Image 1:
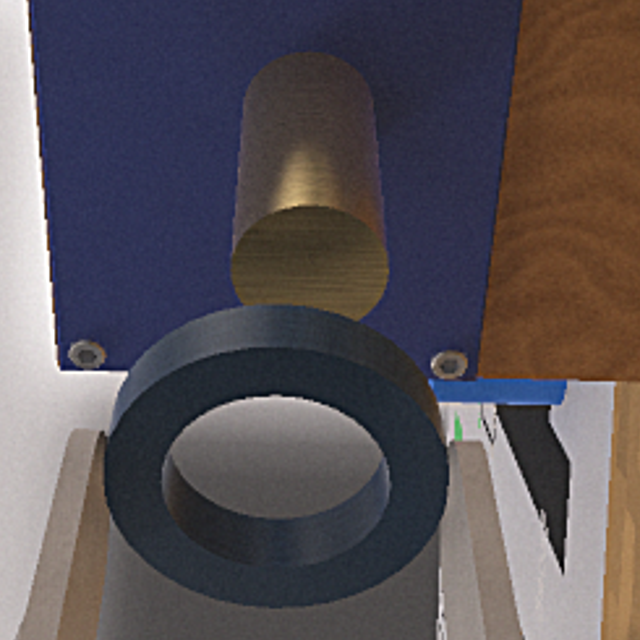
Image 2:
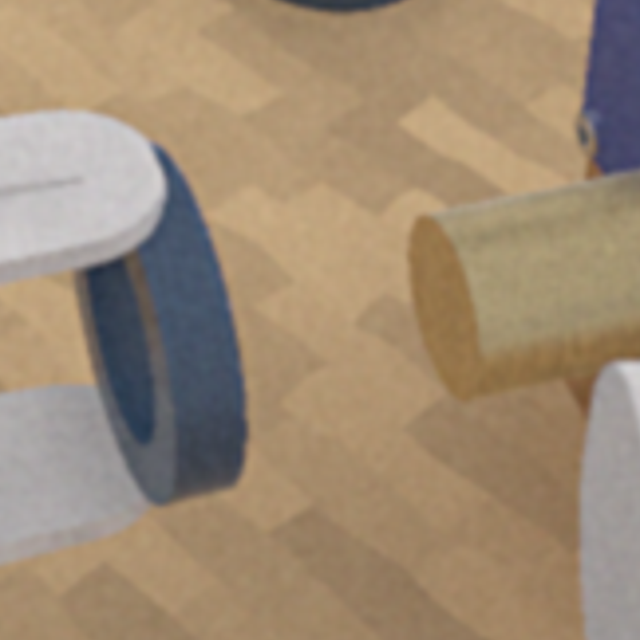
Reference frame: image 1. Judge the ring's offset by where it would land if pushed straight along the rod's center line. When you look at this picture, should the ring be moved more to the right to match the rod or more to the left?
right
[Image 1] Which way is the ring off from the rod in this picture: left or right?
left
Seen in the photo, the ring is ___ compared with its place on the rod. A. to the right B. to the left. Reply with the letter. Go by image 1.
B
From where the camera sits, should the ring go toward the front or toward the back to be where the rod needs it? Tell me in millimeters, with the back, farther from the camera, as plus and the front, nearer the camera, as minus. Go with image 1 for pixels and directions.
-3 mm
